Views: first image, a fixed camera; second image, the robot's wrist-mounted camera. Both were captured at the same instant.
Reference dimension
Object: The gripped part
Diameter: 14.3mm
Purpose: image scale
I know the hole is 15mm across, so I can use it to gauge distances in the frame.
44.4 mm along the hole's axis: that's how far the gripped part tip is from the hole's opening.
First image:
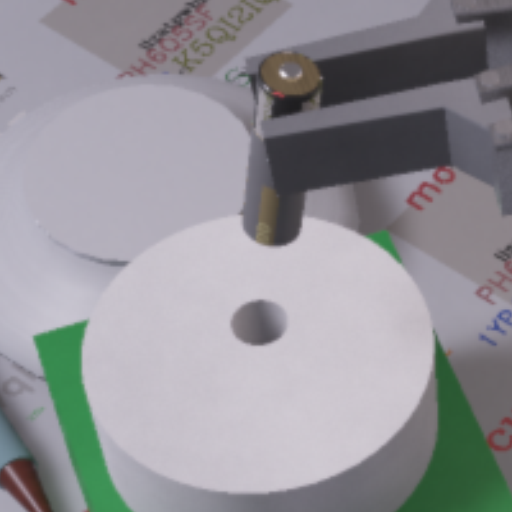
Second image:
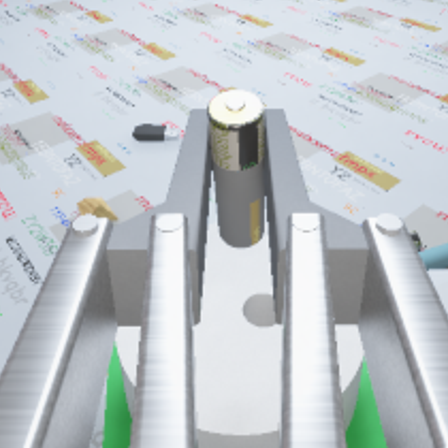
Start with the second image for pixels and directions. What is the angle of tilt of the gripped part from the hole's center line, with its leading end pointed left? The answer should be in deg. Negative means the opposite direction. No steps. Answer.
-1

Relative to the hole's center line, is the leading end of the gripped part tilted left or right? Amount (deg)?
1° right

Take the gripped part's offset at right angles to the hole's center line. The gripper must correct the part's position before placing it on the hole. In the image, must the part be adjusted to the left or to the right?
To the right

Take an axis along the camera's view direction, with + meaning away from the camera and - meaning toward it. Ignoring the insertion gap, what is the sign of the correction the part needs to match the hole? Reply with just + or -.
+

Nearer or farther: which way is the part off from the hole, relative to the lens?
Nearer

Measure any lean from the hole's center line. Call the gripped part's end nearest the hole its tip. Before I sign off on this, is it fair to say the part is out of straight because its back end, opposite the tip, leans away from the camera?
No

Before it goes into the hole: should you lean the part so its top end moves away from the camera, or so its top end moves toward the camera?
away

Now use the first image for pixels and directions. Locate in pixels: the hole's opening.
(259, 322)

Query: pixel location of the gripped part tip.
(271, 225)

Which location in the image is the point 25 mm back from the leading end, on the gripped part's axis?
(280, 152)

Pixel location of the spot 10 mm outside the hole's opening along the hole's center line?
(255, 297)

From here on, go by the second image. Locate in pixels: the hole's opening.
(263, 309)

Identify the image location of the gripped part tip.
(241, 229)

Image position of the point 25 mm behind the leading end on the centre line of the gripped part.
(238, 174)

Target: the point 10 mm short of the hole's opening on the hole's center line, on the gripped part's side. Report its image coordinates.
(263, 290)

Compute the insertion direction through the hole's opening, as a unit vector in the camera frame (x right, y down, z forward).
[0.01, 0.87, 0.49]

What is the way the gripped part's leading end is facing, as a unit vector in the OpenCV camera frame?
[0.03, 0.77, 0.64]

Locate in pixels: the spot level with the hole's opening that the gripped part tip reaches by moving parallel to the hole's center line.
(242, 324)

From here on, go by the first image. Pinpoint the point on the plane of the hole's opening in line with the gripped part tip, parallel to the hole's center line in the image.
(288, 340)
